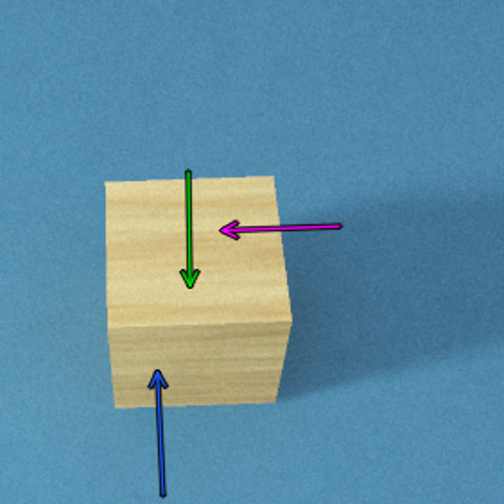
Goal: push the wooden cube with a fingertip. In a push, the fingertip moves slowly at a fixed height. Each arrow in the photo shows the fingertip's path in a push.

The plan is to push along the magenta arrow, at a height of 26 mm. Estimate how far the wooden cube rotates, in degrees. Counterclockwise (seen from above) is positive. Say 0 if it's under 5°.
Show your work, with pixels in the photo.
The push goes from [339, 226] to [222, 230].
In the photo, it goes mostly left.
The center of mass is at [192, 294].
The push's line passes above the center of mass.
Pushing left, above the center of mass, turns it counterclockwise.
Answer: 31
